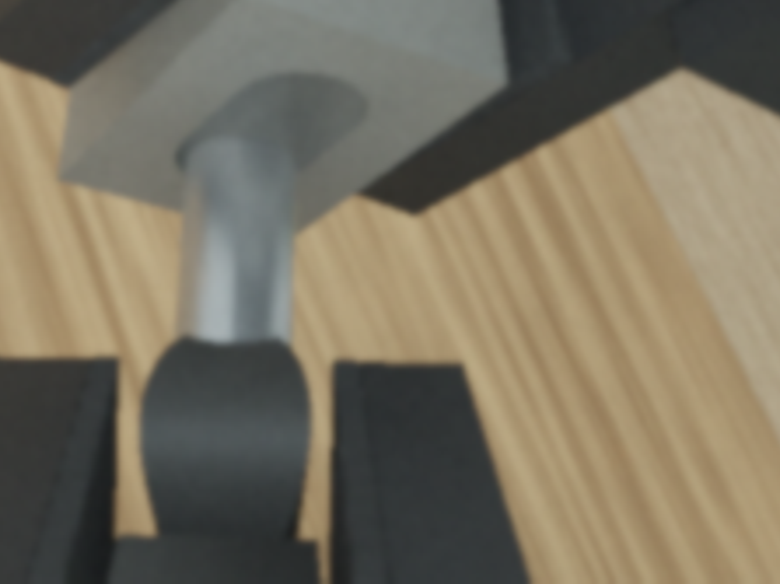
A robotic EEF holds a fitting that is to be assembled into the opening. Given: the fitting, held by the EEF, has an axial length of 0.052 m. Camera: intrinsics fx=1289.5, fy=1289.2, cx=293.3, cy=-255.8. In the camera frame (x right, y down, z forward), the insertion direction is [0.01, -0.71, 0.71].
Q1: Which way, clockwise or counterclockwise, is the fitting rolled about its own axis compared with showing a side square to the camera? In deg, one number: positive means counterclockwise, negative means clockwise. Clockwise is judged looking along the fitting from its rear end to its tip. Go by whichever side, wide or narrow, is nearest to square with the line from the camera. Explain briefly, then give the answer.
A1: Across its tip, its midline runs from [191, 182] to [292, 185]
Square to the camera, that would run from [191, 182] to [292, 186]
So it's rolled about 1° counterclockwise
Answer: 1
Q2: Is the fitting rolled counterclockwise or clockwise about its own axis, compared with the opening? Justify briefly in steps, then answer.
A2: Across its tip, its midline runs from [191, 182] to [292, 185]
Matched to the opening, that would run from [197, 172] to [285, 195]
So it's rolled about 29° counterclockwise
Answer: Counterclockwise
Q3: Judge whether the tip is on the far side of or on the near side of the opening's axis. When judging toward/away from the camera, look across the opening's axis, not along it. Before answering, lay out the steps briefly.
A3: Tip at [242, 184], opening at [268, 134]
Gap along the axis ≈ 2.2 mm
Pushed straight in, it lands at [243, 161]
Its miss has a component of 27.9 px to the far side
Scale that way ≈ 5.32 px/mm
Offset = 27.9 / 5.32 = 5.2 mm
Answer: Far side
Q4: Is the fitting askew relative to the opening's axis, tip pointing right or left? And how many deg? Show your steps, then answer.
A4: Tip at [242, 184]
30 mm back along its center line: [223, 567]
If it were straight, that would be at [226, 563]
The difference has a component of 3.1 px left
At about 13.3 px/mm, that's 3.1 / 13.3 = 0.2 mm
Its rear end leans asin(0.2 / 30) = 0° that way
Answer: 0°
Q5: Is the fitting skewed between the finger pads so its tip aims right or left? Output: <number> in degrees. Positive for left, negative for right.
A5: -1
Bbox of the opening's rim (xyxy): [174, 72, 368, 189]
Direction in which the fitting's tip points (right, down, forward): [0.02, -0.73, 0.68]
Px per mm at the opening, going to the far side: 5.5
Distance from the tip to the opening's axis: 5.7 mm
